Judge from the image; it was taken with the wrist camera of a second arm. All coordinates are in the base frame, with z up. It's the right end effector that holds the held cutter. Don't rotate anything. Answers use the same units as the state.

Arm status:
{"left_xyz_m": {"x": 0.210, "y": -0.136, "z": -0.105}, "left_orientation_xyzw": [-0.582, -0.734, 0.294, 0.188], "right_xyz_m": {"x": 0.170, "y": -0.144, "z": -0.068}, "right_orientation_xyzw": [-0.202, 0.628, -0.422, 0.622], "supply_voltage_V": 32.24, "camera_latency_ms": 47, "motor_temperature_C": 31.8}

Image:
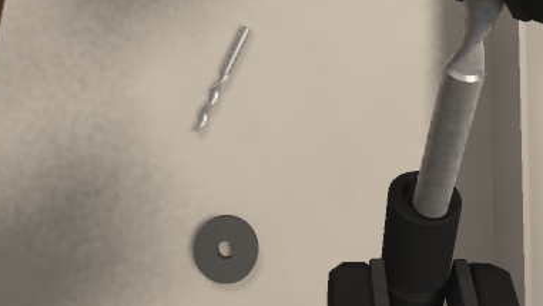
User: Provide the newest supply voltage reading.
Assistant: 32.24 V
